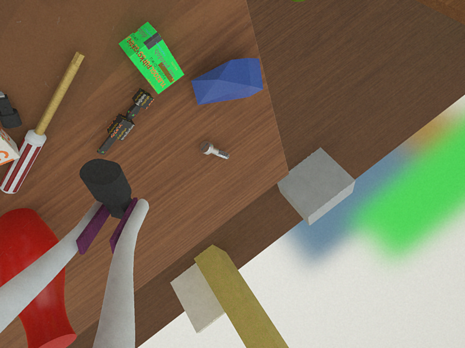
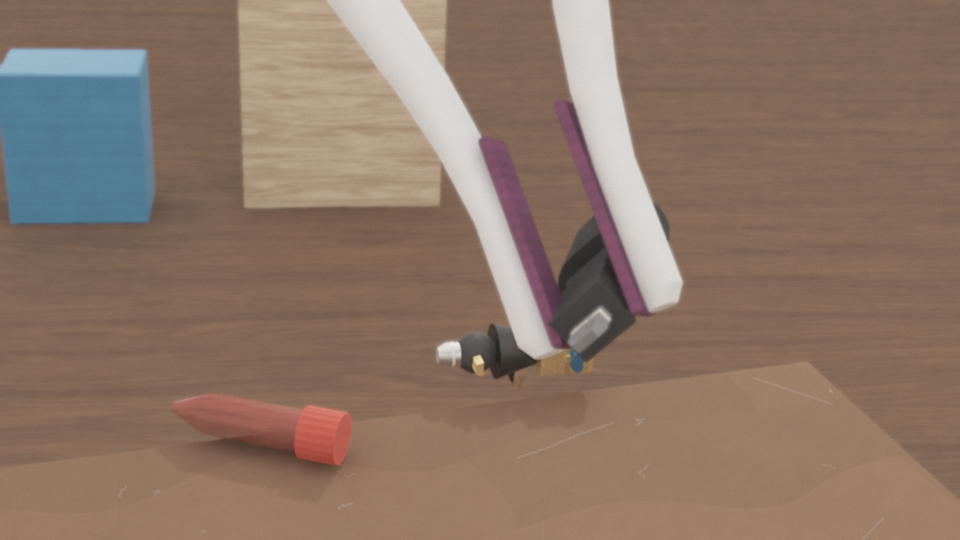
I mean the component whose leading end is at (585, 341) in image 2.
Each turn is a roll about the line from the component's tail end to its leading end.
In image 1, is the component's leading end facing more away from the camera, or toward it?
away
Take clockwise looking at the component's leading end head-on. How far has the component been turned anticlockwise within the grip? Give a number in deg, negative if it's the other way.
17
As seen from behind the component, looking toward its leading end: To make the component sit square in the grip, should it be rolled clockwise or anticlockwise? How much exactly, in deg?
anticlockwise, 17°
